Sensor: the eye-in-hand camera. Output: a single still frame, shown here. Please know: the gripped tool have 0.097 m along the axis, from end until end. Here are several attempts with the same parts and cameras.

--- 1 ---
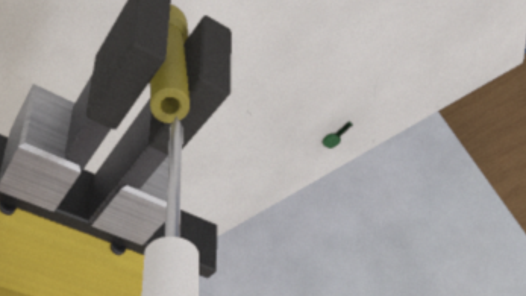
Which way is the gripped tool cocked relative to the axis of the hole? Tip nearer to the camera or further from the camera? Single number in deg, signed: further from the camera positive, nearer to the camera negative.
-1.9
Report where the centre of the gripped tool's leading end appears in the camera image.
(176, 116)

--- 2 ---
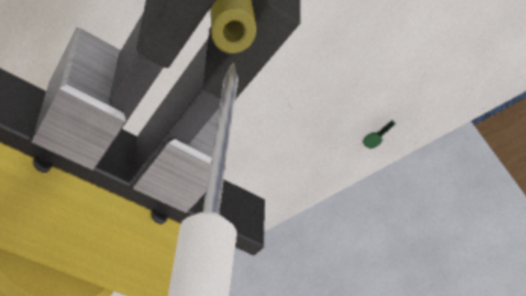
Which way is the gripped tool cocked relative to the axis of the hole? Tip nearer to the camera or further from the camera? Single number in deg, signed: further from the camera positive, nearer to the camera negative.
-12.1
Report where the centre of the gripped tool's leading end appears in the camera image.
(233, 64)

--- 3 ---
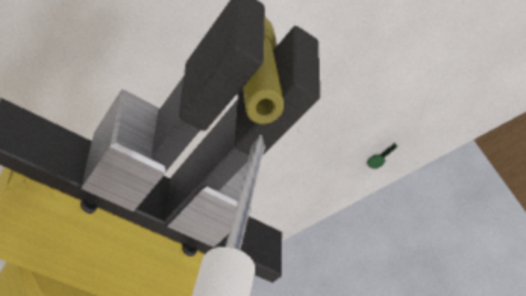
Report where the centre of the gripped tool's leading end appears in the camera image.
(261, 135)

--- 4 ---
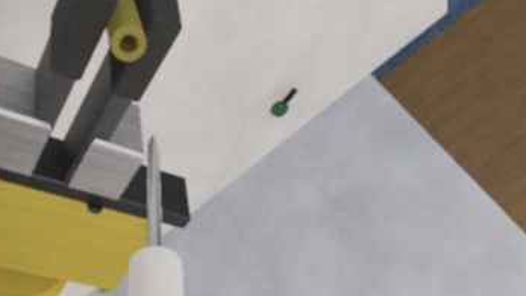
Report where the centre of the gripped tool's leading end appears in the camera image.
(152, 135)
